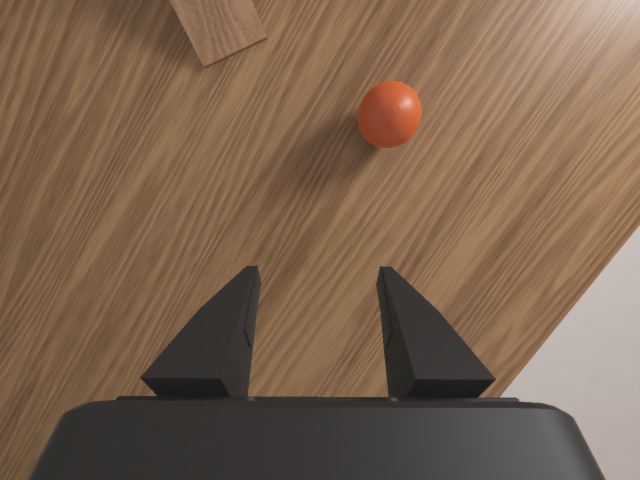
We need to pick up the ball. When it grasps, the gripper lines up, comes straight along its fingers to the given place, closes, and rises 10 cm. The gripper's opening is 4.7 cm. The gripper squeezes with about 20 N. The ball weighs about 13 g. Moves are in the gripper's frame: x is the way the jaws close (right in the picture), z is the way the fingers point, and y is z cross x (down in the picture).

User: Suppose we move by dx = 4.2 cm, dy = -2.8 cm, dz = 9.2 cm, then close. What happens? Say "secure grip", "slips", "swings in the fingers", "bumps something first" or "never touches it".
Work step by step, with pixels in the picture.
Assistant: Open fingertips: (353, 110) and (440, 110)
Their height above the table: 2.4 cm
Way in: clear.
The fingers overlap it by 1.3 cm from their tips.
Width at the pads: 3.3 cm
Once gripped, the pads press on it about 15° from head-on.
Weight: about 13 g
Center of mass: (388, 115)
The pads can hold that.
Answer: secure grip
